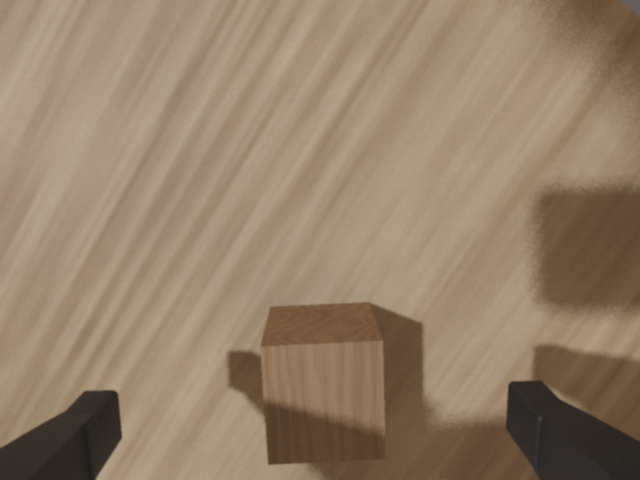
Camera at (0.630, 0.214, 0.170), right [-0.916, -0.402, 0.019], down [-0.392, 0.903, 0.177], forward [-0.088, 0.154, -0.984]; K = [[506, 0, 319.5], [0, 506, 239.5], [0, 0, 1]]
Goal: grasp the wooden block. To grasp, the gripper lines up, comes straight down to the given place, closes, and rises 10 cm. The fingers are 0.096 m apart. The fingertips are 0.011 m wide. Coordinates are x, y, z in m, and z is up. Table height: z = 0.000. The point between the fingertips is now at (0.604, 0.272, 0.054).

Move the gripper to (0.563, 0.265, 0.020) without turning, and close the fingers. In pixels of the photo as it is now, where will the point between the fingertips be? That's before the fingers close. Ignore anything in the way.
(440, 382)

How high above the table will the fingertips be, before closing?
0.020 m

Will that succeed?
No.

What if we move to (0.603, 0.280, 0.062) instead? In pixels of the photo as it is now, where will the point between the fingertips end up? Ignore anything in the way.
(303, 458)
